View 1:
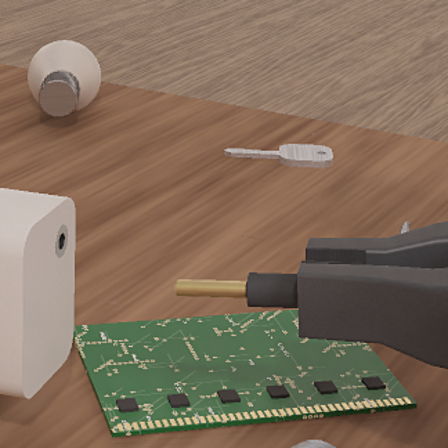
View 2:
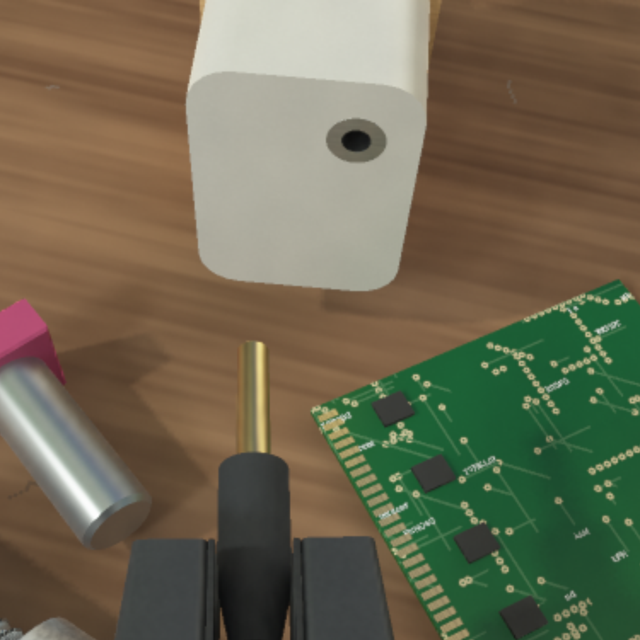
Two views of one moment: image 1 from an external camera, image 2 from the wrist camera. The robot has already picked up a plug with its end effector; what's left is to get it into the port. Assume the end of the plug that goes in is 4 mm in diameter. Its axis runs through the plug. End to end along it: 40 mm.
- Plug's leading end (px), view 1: (175, 287)
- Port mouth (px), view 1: (61, 241)
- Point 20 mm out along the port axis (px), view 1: (136, 252)
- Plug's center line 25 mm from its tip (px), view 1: (278, 290)
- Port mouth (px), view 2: (356, 141)
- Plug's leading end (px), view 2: (252, 347)
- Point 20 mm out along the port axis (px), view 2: (347, 252)
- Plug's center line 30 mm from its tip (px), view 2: (254, 565)
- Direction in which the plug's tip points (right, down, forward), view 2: [-0.03, -0.83, 0.56]
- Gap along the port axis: 34.1 mm
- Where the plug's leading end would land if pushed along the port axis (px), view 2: (278, 149)
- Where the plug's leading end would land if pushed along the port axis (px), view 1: (44, 267)
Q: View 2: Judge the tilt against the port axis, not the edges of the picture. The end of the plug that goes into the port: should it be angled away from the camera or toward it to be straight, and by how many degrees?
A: Toward the camera, 5°
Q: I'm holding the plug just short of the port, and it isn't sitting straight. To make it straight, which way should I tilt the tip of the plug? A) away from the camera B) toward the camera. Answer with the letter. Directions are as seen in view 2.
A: B
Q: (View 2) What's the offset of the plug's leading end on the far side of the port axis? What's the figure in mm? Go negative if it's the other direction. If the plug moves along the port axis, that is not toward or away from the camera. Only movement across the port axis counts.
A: 3.2
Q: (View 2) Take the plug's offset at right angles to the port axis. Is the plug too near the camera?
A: No
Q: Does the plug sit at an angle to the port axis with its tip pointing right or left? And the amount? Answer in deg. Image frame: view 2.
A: Left, 6°
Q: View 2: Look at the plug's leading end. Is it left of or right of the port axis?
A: Left
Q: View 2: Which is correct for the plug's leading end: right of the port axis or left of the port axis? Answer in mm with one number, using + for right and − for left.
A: -10.8
